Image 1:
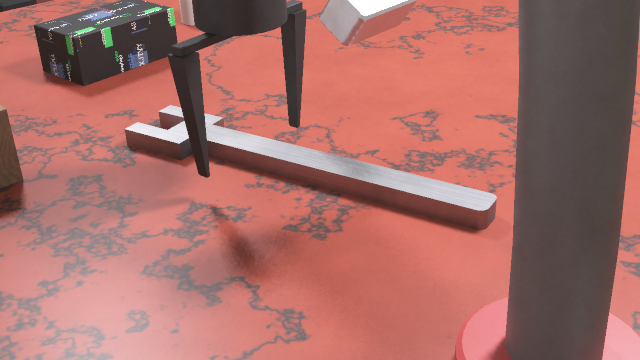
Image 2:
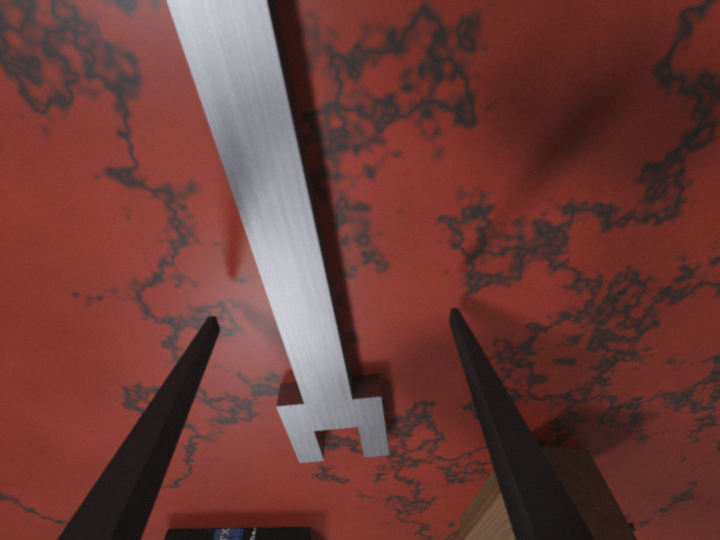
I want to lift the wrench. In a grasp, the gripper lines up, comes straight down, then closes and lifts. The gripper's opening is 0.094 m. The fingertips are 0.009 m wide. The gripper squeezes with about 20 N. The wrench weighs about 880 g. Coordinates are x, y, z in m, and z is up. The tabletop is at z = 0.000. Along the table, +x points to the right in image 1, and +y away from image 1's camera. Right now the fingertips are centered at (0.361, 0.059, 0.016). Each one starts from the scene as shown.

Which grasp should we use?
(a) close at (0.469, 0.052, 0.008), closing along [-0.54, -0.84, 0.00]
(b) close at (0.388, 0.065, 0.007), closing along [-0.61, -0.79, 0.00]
(b)
